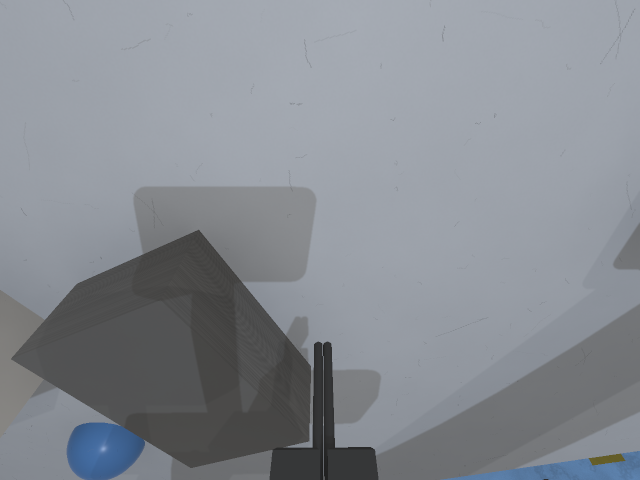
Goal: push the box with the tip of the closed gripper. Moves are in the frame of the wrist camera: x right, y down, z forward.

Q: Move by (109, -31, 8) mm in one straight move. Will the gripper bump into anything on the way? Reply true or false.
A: false

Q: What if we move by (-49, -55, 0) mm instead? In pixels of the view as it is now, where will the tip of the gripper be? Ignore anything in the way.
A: (198, 215)

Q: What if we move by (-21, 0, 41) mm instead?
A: (282, 325)

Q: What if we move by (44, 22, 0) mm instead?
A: (434, 407)

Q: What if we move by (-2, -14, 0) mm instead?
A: (318, 317)

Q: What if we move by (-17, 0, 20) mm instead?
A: (284, 338)

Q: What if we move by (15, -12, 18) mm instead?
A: (355, 311)

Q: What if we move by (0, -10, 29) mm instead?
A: (322, 311)
